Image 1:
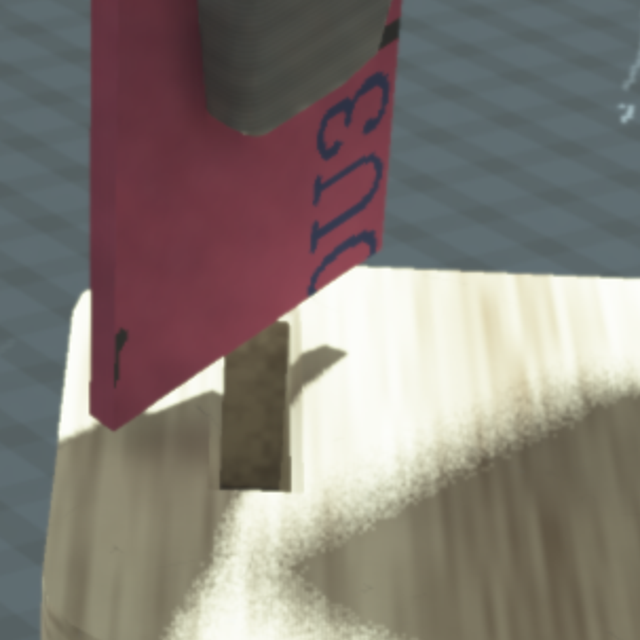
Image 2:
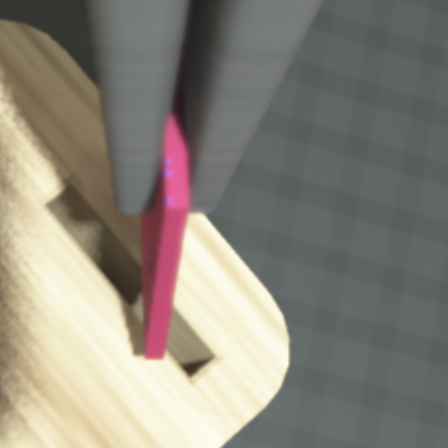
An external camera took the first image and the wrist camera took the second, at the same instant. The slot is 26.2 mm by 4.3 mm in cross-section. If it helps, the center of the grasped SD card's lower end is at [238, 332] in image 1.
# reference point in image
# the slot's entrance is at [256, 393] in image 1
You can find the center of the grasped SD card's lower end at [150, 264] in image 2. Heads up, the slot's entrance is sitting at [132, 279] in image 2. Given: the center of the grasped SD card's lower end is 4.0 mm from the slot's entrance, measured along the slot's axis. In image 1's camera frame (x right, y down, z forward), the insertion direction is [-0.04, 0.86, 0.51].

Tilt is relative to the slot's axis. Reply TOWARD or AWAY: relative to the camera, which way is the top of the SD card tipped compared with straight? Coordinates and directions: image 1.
TOWARD

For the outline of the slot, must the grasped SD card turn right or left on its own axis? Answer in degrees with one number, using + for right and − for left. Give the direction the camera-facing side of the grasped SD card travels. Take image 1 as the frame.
42

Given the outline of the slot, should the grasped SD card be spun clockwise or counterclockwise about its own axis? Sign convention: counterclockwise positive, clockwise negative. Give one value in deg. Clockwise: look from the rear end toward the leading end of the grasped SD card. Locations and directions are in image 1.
42
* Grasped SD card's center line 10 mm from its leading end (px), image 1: [244, 206]
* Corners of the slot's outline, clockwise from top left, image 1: [225, 308], [290, 311], [291, 487], [219, 484]
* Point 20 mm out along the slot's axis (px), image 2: [182, 230]
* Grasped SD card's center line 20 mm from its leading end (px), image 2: [163, 166]
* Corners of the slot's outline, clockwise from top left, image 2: [45, 202], [73, 181], [218, 355], [192, 377]
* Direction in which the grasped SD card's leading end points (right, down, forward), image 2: [0.00, 0.42, 0.91]
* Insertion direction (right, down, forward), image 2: [-0.20, 0.18, 0.96]
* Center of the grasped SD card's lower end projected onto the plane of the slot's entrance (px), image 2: [141, 273]
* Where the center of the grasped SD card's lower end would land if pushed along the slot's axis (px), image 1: [235, 391]

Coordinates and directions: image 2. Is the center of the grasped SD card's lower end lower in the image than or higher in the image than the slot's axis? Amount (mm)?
0.7 mm higher

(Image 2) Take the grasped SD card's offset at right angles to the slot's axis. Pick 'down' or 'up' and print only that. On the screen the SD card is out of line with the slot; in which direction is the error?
up
